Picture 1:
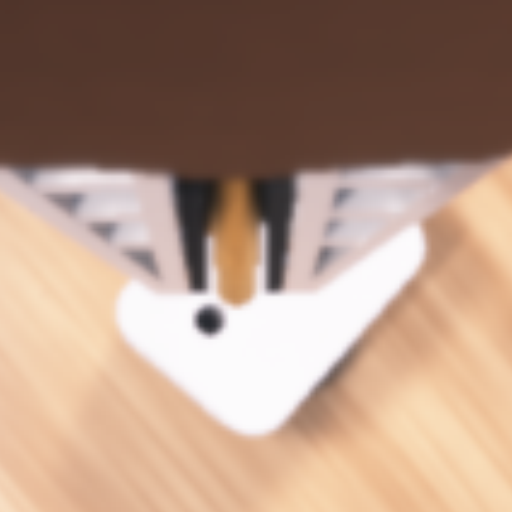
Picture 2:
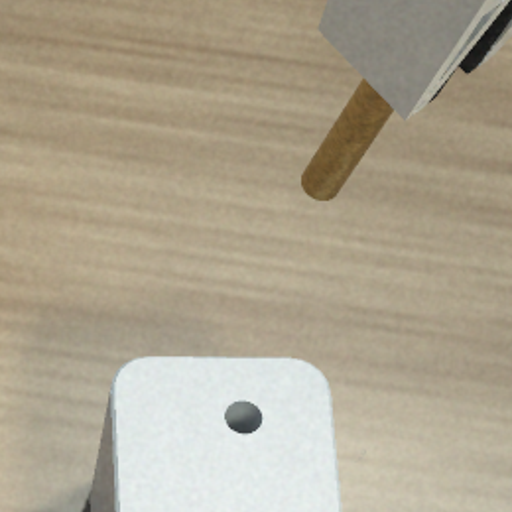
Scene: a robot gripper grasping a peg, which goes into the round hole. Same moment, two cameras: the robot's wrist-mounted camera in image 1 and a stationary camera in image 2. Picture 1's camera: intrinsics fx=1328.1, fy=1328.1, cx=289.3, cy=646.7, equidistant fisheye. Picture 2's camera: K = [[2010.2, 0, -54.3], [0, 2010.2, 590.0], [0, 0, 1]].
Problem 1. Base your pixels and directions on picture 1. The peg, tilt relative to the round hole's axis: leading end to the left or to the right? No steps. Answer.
Right
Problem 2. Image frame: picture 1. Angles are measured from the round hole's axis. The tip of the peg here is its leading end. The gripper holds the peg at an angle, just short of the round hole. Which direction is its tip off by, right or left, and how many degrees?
Right, 3.8 degrees
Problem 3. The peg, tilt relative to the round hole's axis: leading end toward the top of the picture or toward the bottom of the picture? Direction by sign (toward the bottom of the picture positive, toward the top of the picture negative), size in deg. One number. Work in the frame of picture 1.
8.9
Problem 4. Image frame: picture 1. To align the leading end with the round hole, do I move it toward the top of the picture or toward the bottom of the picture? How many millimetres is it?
Down, 0.4 mm
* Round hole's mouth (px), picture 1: (210, 319)
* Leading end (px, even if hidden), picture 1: (236, 289)
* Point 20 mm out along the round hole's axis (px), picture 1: (215, 313)
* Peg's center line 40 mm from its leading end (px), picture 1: (236, 203)
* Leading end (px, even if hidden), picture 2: (318, 185)
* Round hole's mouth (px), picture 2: (243, 417)
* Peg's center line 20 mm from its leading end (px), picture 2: (370, 107)
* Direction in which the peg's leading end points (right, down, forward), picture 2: [-0.17, 0.34, 0.92]
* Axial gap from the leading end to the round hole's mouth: 68.7 mm
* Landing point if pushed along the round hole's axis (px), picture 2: (243, 420)
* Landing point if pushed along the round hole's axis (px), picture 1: (212, 317)
